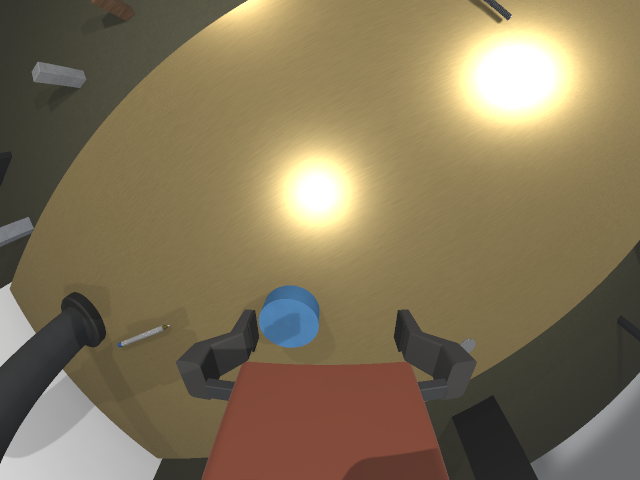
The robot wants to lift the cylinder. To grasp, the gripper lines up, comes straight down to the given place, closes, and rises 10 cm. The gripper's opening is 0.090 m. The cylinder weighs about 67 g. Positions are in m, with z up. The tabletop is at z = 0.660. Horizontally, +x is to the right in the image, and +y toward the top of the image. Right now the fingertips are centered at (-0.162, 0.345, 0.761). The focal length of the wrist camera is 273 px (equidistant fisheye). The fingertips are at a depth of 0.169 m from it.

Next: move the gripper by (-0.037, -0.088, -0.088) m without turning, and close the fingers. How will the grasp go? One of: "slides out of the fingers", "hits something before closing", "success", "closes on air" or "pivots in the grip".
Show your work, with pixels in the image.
Open fingertips: (251, 341) and (333, 343)
Their height above the table: 0.012 m
Way in: clear.
The fingers overlap it by 0.015 m from their tips.
They meet a corner or a slope.
That's too steep for friction to hold.
Answer: slides out of the fingers

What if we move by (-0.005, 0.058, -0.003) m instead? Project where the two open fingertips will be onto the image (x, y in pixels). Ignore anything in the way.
(240, 238) and (396, 237)

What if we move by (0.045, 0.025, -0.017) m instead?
(327, 279) and (455, 276)
